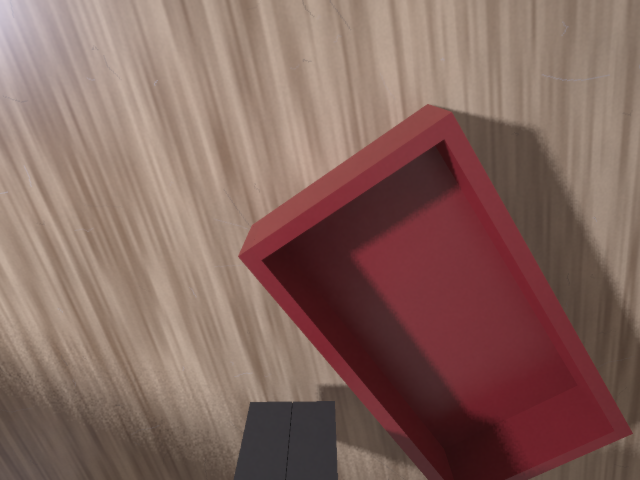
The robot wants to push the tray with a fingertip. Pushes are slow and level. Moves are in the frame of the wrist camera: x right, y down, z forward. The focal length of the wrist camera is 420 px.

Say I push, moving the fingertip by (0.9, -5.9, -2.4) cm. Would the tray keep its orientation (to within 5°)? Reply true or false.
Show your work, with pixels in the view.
The push goes from (294, 426) to (325, 230).
In the view, it goes mostly up.
The center of mass is at (439, 323). Projected to the push's height, it's at (447, 339).
The push's line passes left of the center of mass.
Pushing up, left of the center of mass, turns it clockwise.
Answer: false

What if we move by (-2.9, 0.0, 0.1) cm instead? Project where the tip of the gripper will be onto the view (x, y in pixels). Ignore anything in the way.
(199, 424)

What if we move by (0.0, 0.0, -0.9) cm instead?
(292, 440)
